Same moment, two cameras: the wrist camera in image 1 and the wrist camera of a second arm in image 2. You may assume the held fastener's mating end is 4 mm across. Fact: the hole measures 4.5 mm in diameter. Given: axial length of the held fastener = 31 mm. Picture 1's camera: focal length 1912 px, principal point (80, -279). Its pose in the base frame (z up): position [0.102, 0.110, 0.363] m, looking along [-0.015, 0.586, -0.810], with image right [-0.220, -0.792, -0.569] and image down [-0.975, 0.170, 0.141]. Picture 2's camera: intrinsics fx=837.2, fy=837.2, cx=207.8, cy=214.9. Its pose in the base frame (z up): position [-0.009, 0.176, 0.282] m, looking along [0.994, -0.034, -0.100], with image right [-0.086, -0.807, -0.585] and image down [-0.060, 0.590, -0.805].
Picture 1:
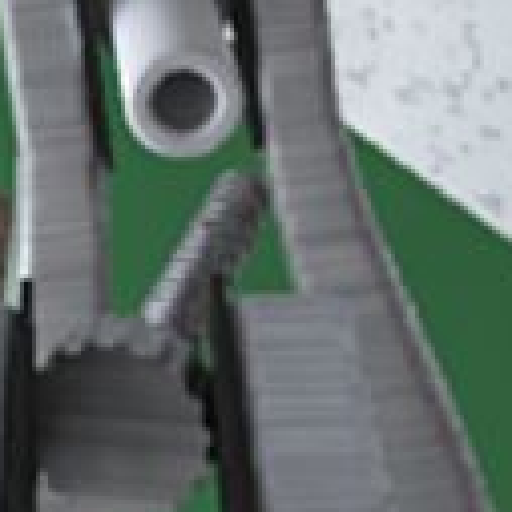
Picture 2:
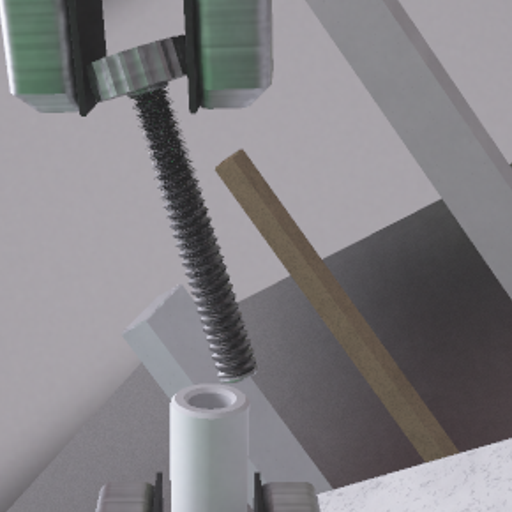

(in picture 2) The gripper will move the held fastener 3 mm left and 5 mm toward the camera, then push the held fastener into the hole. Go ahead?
No. That move goes the wrong way. Tilt the held fastener's tail end 18° right and 3° toward the camera, pivoting on its tip. Shift the held fastener 3 mm left and 5 mm away from the camera. Then guide it straight in.
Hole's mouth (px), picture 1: (185, 103)
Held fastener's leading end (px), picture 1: (242, 198)
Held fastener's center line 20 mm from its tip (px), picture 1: (169, 333)
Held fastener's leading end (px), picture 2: (239, 375)
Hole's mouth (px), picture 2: (210, 397)
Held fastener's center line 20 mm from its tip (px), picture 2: (174, 172)
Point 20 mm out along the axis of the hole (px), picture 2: (212, 203)
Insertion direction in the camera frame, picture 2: [-0.01, 0.98, 0.20]
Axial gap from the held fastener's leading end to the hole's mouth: 5 mm
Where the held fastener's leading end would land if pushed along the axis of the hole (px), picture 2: (238, 420)
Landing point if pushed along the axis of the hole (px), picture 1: (234, 170)

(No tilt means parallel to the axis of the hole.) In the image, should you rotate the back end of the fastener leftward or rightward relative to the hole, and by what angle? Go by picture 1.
Rightward, 17°

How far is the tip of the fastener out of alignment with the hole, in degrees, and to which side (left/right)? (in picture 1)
17 degrees, right

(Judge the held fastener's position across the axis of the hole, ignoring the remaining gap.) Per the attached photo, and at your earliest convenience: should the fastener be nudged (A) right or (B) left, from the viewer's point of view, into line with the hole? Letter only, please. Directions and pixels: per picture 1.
B
